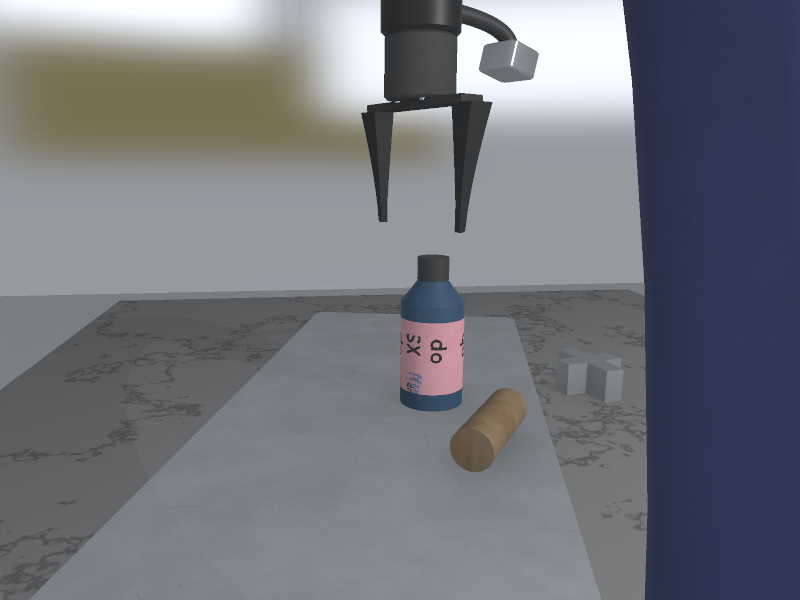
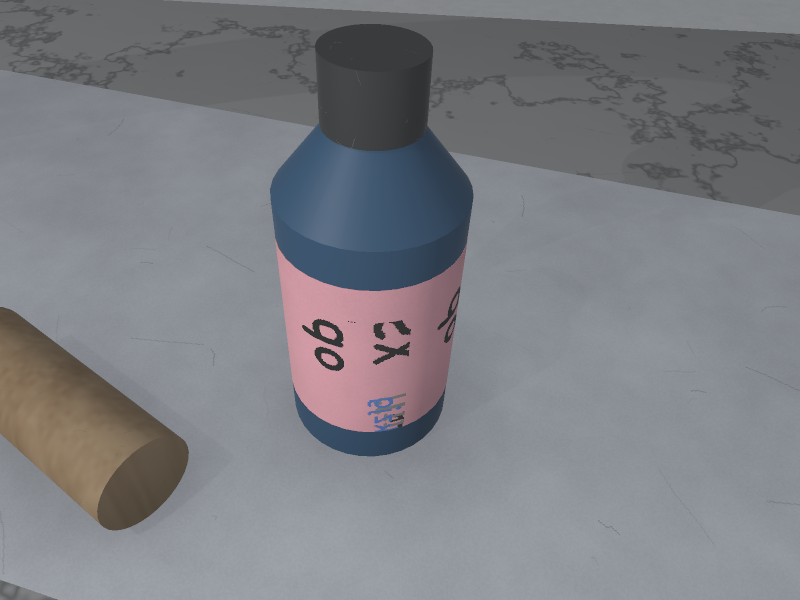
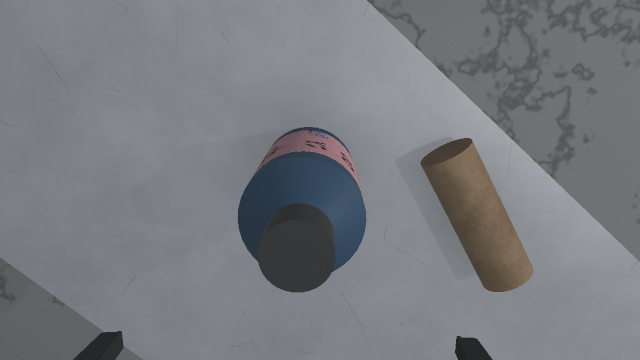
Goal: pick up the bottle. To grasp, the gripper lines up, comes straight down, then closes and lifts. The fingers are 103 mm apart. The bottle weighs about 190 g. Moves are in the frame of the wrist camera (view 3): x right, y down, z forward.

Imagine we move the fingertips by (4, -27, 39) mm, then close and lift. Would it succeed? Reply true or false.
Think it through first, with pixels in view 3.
Open fingertips: (174, 235) and (435, 239)
Their height above the table: 114 mm
Way in: clear.
The fingers overlap it by 18 mm from their tips.
Width at the pads: 27 mm
Once gripped, the pads press on it head-on.
Weight: about 190 g
Center of mass: (305, 196), 0 mm horizontally from the middle of where it's gripped
The pads can hold that.
Answer: true

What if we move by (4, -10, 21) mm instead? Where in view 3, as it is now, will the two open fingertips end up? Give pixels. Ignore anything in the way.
(159, 289) and (450, 293)

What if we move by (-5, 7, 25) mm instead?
(138, 335) and (420, 339)

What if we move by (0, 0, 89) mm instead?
(198, 278) and (403, 281)

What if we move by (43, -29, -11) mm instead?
(255, 251) and (617, 256)

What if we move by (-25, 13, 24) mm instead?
(81, 352) and (366, 357)

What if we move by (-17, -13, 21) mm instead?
(100, 283) and (389, 287)
